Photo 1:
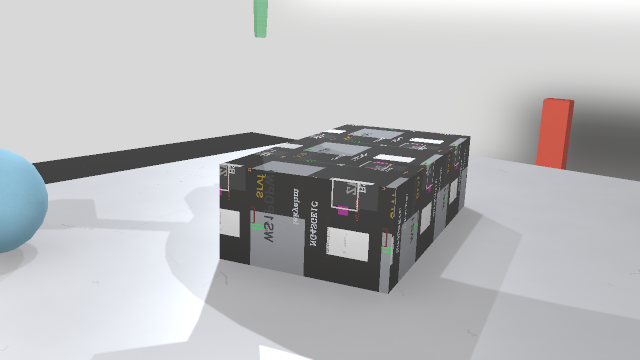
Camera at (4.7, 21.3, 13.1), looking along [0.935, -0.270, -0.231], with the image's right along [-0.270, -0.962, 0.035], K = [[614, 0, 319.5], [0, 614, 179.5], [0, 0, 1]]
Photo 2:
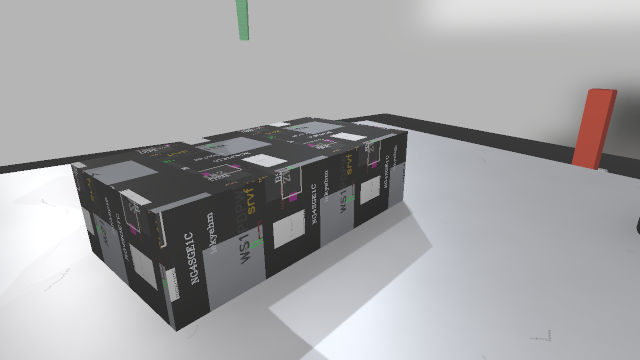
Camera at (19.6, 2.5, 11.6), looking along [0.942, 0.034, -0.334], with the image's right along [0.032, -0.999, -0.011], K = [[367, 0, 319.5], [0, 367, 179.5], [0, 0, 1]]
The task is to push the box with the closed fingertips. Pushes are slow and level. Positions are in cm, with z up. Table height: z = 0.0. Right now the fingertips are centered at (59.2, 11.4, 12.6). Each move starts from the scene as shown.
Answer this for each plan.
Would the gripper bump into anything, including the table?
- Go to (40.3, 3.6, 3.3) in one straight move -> Yes
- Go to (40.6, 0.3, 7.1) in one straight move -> No
